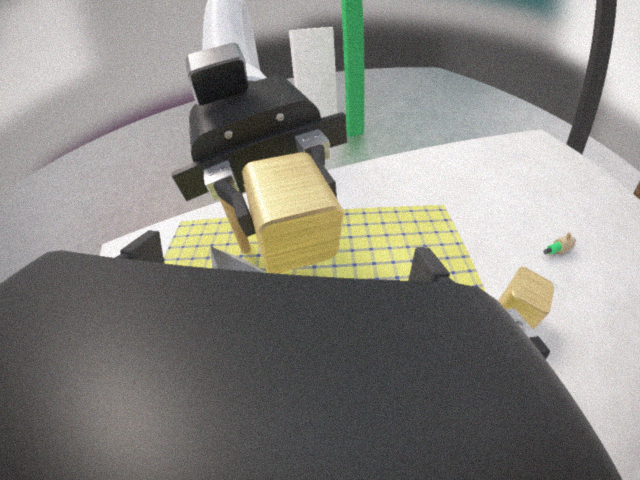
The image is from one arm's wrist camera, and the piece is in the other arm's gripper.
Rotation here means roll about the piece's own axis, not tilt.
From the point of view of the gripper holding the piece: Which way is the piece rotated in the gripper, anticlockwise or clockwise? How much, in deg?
8° anticlockwise
